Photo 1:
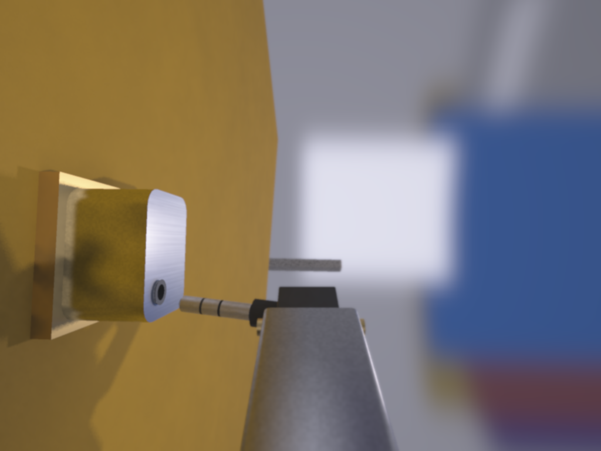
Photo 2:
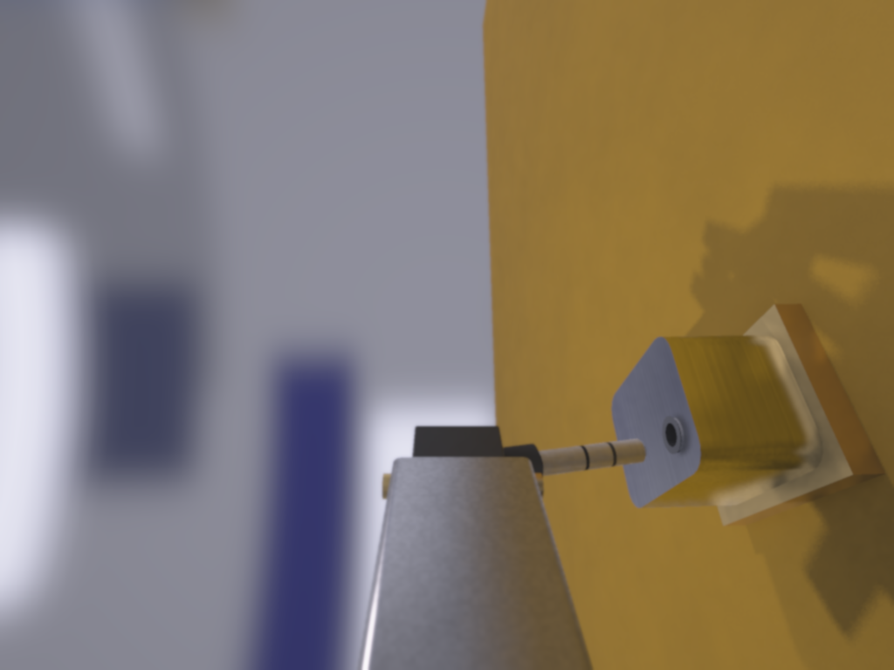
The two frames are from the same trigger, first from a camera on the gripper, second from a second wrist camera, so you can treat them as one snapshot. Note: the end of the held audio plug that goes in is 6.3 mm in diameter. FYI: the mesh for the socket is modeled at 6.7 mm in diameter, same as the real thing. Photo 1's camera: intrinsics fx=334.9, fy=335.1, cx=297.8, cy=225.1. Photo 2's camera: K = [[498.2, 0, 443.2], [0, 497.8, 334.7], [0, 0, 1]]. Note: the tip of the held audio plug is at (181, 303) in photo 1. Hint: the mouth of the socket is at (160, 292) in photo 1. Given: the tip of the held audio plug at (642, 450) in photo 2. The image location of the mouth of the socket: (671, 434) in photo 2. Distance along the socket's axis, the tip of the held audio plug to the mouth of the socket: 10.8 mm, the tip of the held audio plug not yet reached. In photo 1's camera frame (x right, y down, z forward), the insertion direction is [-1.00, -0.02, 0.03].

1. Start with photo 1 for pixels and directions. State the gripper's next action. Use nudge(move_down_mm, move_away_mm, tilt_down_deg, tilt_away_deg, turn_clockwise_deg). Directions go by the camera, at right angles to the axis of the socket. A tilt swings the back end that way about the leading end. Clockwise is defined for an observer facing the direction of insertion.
nudge(-4.3, 4.6, -5, 6, 0)
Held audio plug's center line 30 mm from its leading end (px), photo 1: (253, 312)
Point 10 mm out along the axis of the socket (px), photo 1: (184, 292)
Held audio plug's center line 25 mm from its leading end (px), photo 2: (553, 461)
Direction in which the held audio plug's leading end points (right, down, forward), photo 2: [0.98, -0.09, 0.16]
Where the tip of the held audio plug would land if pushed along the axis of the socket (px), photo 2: (681, 449)
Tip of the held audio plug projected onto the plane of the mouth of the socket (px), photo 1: (154, 302)
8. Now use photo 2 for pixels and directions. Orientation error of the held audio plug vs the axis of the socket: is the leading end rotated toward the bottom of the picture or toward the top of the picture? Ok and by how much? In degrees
Up, 5.4 deg
